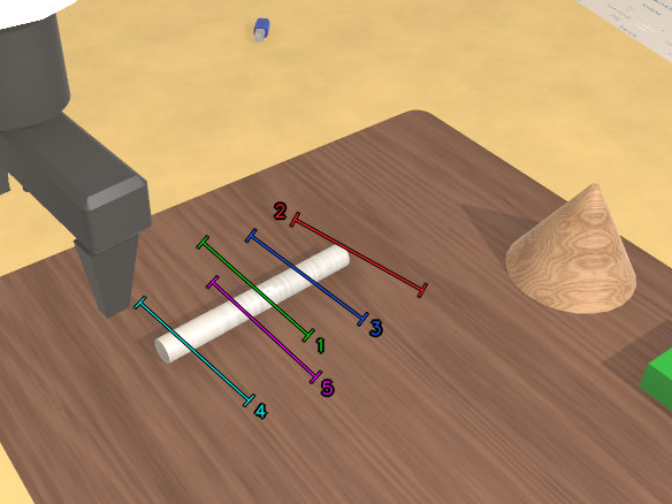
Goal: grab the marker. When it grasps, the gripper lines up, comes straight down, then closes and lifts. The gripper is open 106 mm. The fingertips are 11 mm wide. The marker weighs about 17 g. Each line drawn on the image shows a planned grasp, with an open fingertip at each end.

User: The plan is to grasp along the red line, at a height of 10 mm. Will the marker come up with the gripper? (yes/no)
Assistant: no
